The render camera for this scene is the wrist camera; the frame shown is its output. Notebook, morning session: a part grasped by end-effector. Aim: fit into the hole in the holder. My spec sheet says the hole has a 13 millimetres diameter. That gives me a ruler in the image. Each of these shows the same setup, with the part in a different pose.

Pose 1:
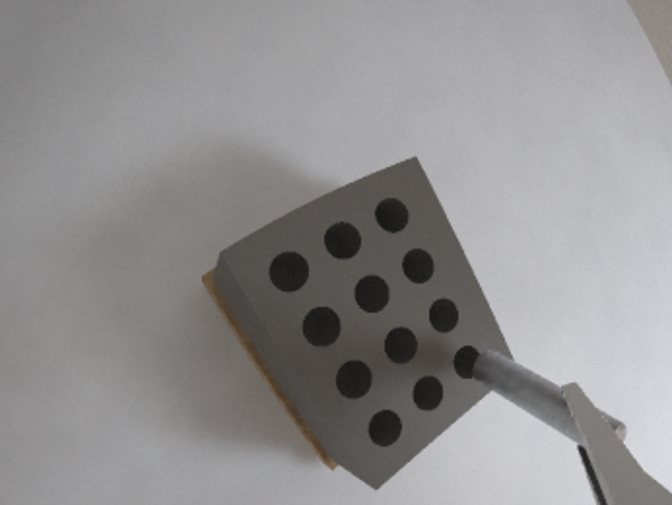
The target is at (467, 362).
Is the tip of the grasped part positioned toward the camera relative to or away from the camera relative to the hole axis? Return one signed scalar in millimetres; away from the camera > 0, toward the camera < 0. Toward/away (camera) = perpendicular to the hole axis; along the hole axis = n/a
-1.5
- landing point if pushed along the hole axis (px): (464, 363)

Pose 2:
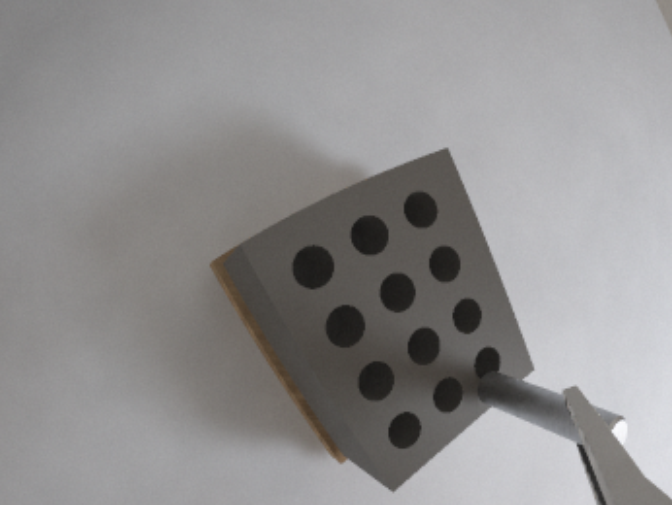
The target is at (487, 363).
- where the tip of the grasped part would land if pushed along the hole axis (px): (483, 385)

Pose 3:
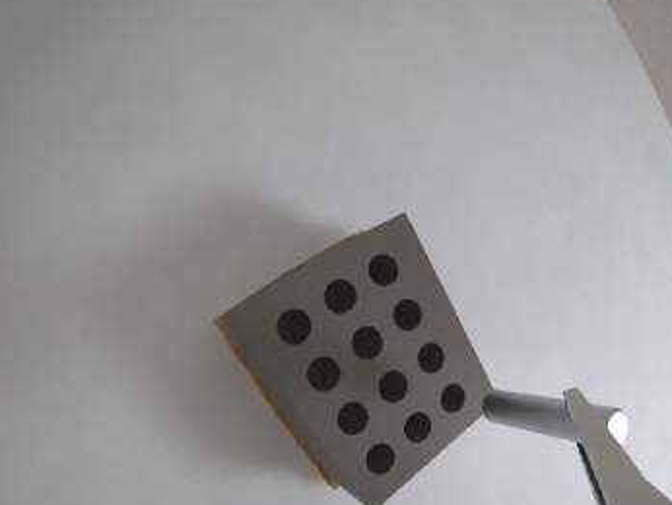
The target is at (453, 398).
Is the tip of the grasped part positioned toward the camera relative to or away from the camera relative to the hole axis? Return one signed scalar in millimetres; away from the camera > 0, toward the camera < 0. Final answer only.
0.0
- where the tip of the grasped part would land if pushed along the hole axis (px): (453, 398)

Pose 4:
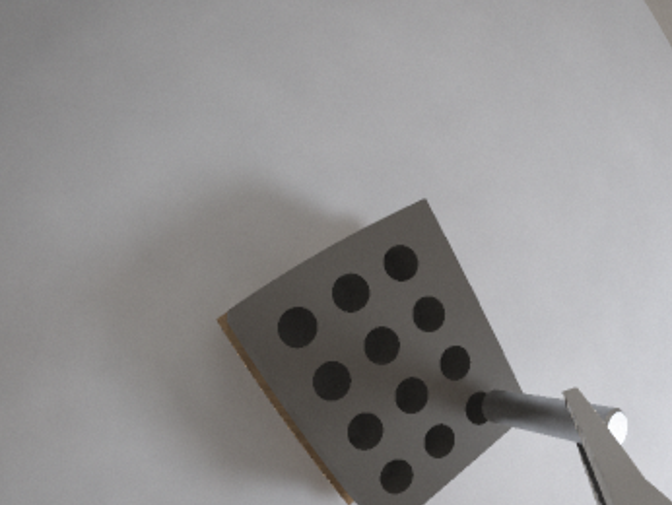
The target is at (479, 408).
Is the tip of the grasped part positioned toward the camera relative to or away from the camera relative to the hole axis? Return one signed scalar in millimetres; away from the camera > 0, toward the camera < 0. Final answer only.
3.3
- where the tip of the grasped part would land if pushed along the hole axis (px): (487, 404)

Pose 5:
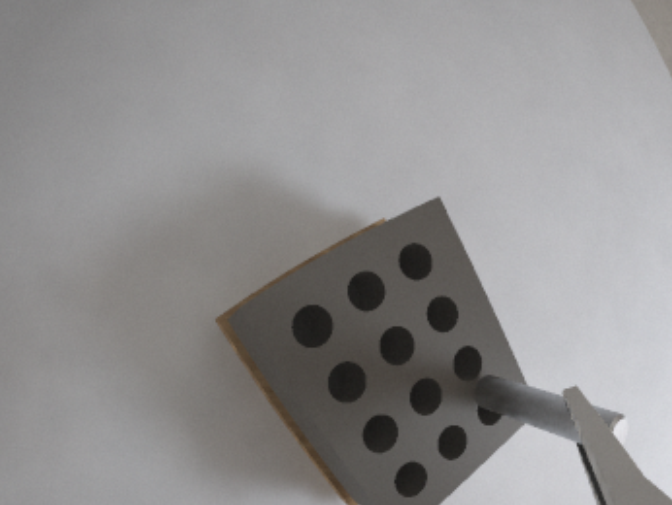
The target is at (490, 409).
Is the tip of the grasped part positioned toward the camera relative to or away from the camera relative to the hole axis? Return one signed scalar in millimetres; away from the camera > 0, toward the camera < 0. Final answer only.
-5.6
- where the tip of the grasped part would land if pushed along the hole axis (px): (482, 390)

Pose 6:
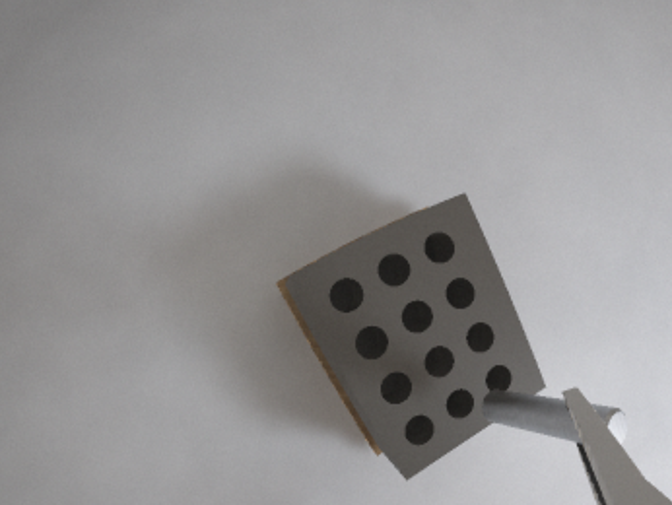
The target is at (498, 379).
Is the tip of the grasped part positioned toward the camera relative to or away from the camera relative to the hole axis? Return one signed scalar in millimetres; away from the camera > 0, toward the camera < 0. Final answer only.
-11.2
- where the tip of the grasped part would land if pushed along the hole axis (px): (468, 395)
